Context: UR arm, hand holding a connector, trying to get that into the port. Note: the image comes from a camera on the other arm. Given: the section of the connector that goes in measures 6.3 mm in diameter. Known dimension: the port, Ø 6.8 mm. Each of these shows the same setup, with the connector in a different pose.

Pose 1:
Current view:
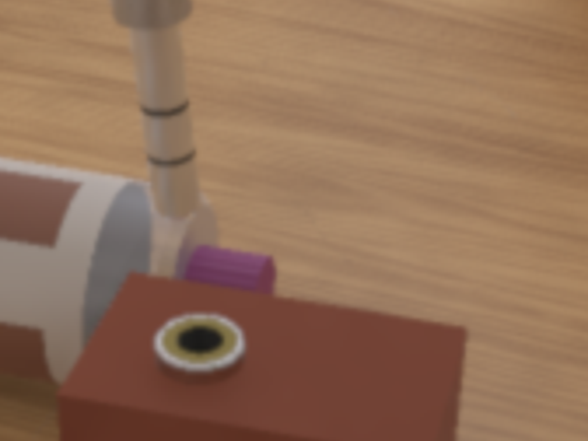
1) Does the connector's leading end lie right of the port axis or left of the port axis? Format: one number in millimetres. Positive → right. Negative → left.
-2.8
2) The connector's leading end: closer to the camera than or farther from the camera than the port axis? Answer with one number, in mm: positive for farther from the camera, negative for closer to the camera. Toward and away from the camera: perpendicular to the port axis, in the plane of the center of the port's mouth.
-0.3
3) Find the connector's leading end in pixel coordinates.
(178, 210)

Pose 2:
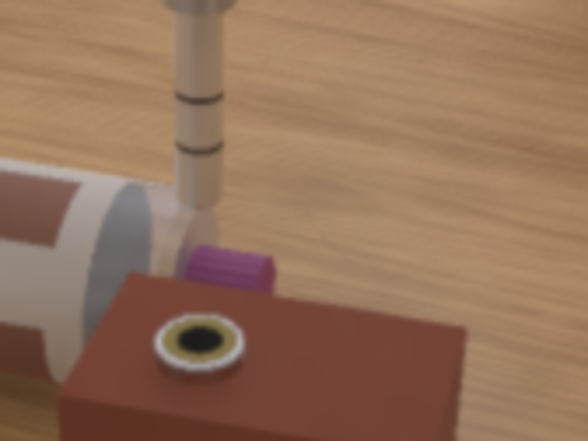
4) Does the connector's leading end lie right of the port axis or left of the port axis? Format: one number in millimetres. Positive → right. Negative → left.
0.0
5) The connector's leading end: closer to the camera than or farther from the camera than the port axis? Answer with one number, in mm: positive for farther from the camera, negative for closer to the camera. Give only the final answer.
0.0
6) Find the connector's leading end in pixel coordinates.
(199, 201)

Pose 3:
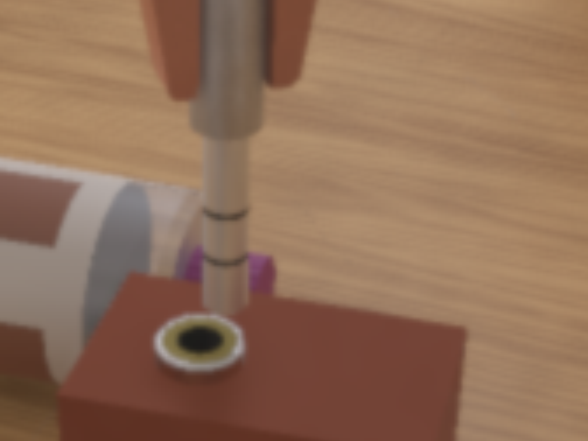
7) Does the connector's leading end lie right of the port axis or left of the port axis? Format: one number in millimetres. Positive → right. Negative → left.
+3.5
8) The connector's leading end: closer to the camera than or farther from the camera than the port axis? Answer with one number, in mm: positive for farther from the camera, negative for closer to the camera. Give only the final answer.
+1.4
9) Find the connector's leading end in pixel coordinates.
(225, 306)

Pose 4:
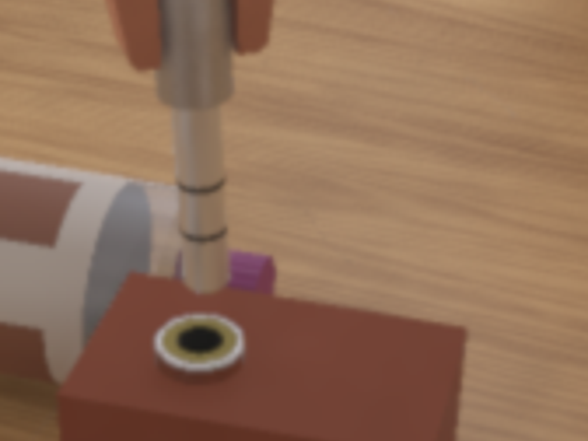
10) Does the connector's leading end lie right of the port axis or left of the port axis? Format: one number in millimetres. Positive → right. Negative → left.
+1.0
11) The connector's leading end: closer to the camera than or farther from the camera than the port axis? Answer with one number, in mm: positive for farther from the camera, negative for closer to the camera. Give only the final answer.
-3.0
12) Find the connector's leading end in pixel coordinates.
(207, 283)

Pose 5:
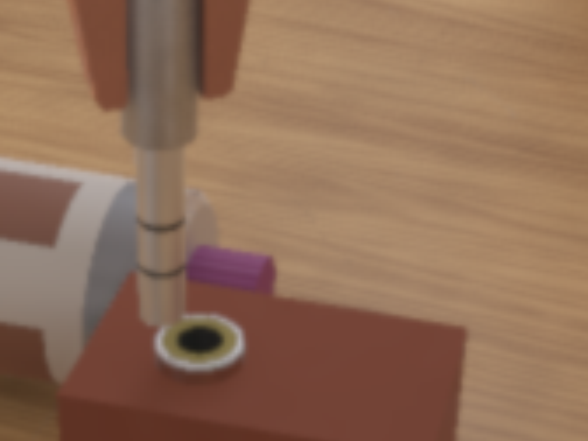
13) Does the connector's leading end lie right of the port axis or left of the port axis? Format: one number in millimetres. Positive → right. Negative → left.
-5.1
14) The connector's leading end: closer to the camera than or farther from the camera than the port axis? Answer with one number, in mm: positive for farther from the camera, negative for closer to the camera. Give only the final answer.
-1.2
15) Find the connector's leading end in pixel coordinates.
(163, 318)
